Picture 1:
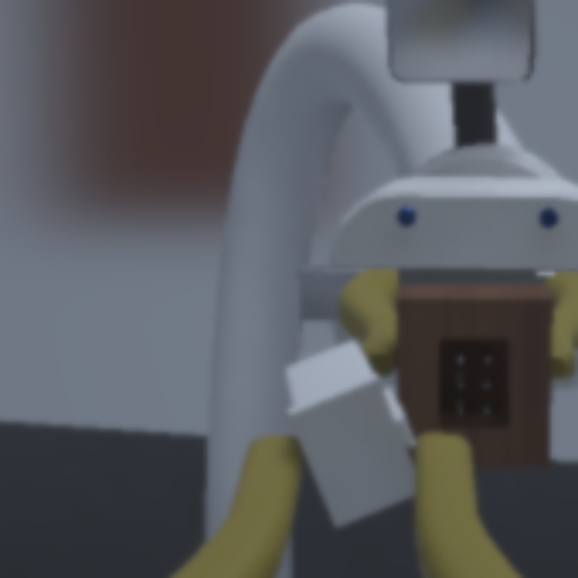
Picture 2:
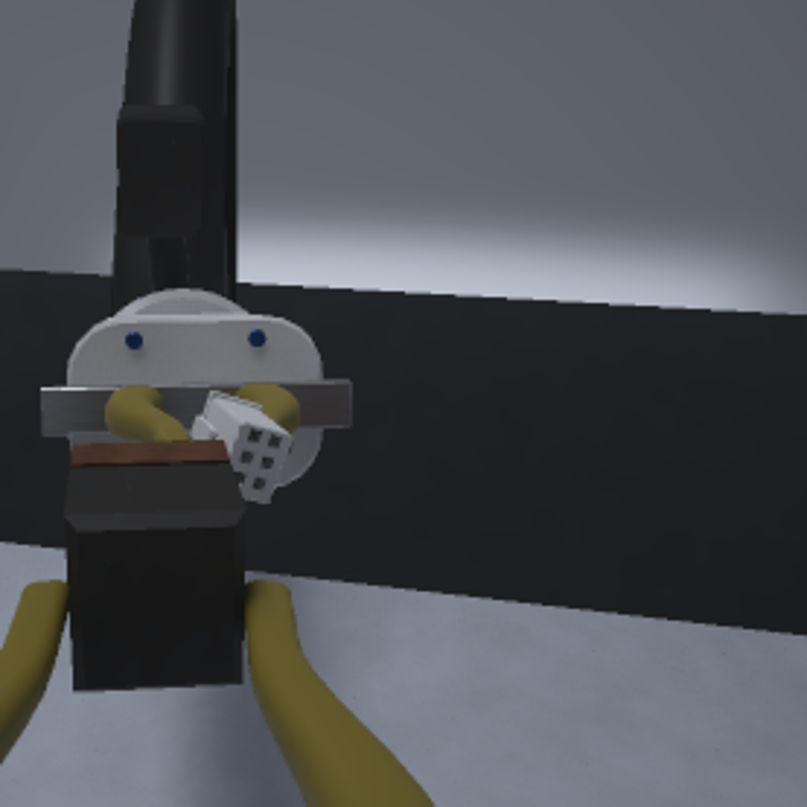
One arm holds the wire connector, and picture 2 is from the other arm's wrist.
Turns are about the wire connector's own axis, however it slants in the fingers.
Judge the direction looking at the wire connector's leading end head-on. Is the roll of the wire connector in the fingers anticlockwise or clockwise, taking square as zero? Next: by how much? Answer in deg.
Clockwise, 20°
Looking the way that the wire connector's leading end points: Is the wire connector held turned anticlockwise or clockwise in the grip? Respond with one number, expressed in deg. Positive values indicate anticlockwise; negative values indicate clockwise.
20
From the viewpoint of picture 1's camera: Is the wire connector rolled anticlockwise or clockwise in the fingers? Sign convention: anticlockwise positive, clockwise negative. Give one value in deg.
20
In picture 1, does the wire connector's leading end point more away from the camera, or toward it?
Away
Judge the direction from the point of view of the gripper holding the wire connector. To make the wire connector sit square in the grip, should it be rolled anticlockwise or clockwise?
Clockwise
